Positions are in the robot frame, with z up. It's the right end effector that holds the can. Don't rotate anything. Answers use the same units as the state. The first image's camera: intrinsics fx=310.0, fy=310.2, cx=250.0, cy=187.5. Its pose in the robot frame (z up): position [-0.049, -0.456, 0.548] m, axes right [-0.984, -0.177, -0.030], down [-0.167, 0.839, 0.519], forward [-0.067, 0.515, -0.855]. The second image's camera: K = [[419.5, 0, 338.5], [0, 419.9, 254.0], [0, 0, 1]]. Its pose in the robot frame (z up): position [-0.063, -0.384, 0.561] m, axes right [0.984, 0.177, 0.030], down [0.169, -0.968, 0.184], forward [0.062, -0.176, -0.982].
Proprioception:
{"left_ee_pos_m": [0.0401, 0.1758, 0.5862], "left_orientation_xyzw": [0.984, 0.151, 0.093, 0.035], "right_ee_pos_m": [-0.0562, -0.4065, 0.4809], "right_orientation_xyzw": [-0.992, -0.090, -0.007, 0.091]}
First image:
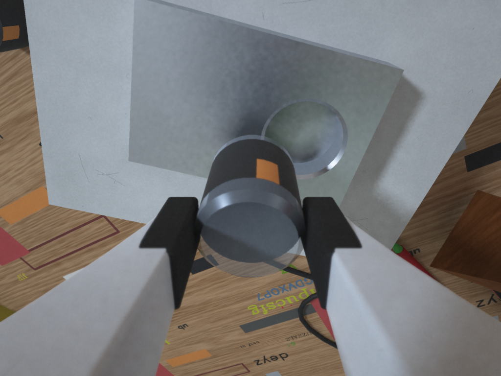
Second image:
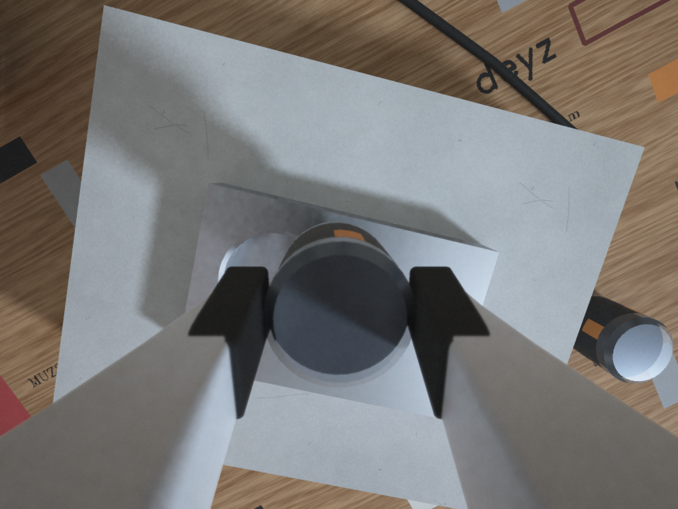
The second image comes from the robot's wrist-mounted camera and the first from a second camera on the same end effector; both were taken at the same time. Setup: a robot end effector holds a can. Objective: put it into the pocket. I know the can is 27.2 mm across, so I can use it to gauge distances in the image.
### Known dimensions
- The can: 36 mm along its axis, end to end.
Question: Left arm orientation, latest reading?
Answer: [0.984, 0.151, 0.093, 0.035]
